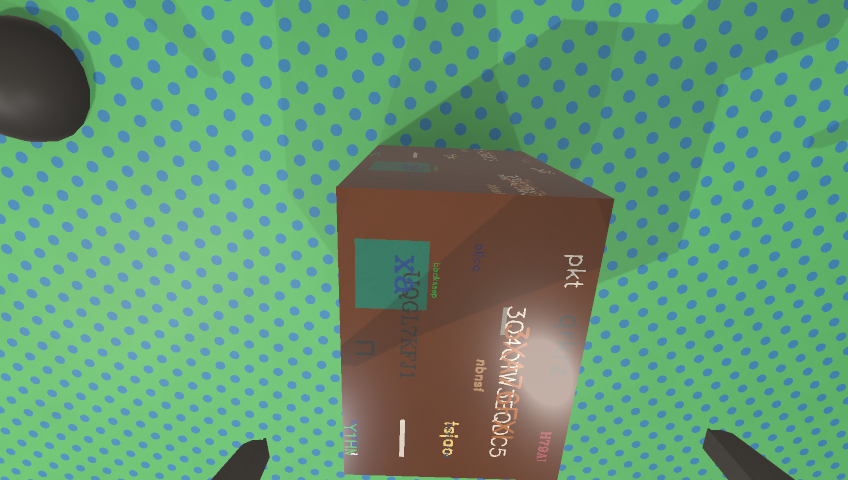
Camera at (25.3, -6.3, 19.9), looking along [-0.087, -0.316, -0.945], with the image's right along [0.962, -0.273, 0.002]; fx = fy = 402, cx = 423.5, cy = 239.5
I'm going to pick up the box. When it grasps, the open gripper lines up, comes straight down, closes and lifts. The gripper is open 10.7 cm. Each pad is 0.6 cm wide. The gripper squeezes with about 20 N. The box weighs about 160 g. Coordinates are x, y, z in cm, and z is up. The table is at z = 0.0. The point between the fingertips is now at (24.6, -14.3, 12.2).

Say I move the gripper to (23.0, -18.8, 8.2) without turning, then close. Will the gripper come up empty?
Yes

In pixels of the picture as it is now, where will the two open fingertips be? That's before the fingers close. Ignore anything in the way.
(314, 458) and (597, 452)
